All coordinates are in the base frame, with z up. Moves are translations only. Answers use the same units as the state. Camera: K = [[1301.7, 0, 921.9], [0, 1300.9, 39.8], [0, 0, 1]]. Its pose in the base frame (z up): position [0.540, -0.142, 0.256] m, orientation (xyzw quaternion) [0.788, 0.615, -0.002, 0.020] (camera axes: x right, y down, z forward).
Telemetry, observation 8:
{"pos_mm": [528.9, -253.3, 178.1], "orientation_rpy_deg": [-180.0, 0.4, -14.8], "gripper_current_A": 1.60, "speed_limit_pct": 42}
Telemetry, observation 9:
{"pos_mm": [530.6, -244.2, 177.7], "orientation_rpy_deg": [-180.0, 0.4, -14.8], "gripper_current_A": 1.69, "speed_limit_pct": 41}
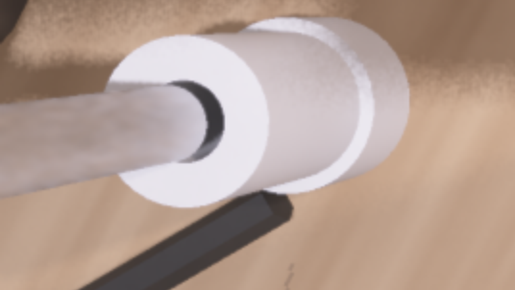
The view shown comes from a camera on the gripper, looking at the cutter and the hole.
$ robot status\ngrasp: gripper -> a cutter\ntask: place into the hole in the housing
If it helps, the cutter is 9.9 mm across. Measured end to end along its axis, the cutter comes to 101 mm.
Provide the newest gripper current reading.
1.69 A
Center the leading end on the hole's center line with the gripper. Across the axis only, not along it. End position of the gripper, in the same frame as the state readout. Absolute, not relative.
[530.6, -244.2, 177.7]
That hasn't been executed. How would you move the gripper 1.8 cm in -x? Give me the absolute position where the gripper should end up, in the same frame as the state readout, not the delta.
[512.6, -244.2, 177.7]
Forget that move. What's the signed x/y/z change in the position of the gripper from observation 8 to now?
[1.7, 9.1, -0.4]
